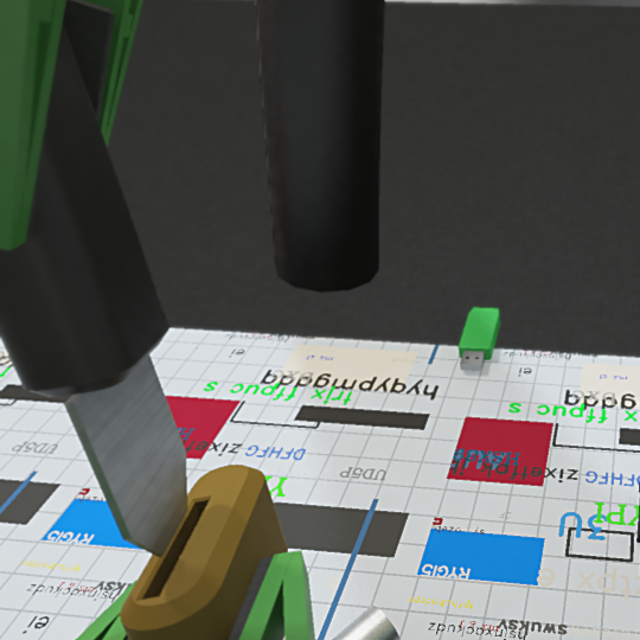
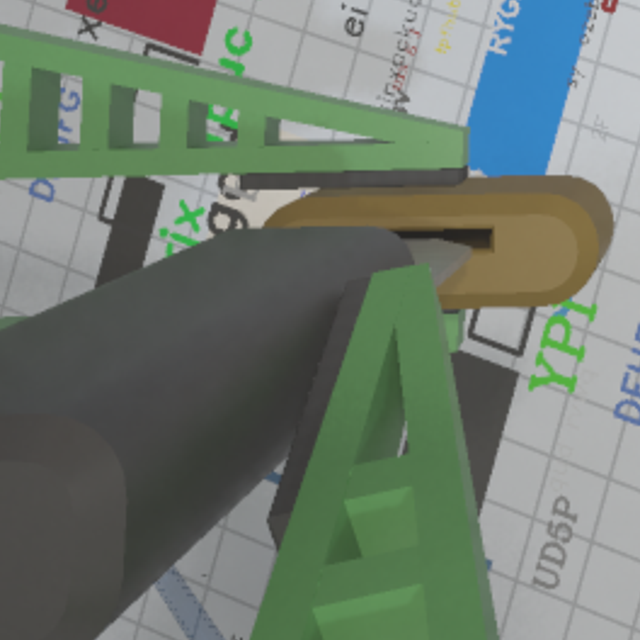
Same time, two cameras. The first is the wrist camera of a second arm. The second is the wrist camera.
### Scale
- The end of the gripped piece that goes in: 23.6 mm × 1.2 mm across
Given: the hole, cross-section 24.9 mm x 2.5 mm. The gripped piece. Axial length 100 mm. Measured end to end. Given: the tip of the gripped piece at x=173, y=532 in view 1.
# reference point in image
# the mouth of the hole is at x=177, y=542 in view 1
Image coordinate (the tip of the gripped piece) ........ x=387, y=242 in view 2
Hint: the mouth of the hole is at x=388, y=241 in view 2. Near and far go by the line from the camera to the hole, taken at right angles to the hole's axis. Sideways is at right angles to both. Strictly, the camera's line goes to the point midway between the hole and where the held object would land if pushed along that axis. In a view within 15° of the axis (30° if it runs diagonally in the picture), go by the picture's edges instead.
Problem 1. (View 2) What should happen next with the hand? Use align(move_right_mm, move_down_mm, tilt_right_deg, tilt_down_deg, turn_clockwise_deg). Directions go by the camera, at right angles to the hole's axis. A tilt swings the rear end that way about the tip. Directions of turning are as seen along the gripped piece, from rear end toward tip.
align(-0.4, 0.2, 0, 0, 0)
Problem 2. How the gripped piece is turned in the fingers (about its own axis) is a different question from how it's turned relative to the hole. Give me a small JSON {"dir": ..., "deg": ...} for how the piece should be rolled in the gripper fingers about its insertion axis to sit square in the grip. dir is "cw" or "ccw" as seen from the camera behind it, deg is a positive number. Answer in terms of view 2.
{"dir": "ccw", "deg": 10}
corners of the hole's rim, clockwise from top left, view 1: x=194, y=500, x=208, y=497, x=157, y=594, x=139, y=598
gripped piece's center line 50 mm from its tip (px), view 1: x=54, y=232
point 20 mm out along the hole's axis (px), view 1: x=136, y=437
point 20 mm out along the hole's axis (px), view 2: x=340, y=273
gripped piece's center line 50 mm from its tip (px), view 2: x=236, y=340
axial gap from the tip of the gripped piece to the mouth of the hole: 1.8 mm
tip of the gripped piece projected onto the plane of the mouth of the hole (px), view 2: x=391, y=239
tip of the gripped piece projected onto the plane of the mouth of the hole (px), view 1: x=177, y=541
